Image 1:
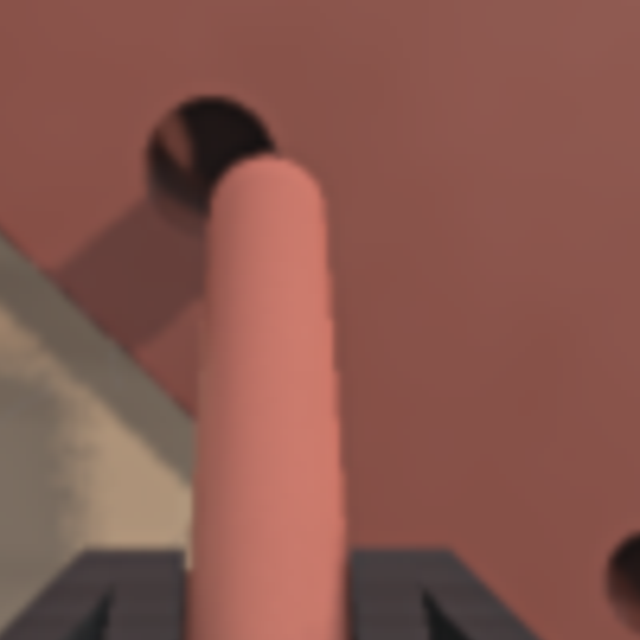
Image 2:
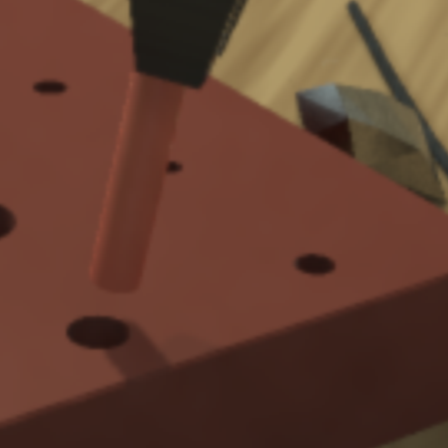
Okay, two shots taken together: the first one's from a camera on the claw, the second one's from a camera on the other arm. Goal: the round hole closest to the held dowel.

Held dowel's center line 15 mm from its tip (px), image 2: [140, 162]
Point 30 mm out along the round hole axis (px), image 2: [104, 83]
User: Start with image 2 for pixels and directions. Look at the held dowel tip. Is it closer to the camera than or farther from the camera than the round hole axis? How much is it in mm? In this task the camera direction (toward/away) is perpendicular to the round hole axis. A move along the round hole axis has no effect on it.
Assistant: 2.7 mm farther
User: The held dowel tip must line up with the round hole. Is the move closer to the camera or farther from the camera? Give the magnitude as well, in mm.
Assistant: 2.7 mm closer
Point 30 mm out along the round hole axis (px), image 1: [179, 389]
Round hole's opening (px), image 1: [210, 167]
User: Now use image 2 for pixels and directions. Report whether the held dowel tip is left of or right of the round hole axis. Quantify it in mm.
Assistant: 1.6 mm right
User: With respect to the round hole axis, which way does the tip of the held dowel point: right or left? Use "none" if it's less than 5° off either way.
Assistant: Left
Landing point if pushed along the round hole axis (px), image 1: [268, 184]
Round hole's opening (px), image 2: [98, 332]
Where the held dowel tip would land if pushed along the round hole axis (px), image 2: [113, 319]
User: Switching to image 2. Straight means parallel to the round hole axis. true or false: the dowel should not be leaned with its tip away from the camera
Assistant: true
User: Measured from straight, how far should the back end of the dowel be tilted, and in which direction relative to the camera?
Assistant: 2°, away from the camera
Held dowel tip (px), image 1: [267, 214]
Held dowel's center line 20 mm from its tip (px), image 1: [267, 453]
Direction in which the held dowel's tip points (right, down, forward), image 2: [-0.17, 0.86, 0.49]
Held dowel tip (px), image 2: [114, 279]
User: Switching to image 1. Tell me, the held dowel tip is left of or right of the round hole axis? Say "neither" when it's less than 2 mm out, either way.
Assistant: Right
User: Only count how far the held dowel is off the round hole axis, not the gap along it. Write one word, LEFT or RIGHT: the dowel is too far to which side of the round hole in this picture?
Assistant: RIGHT
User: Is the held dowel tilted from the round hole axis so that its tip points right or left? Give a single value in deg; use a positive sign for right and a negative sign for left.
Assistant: -1
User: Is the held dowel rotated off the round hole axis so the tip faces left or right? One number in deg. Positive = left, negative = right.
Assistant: 1
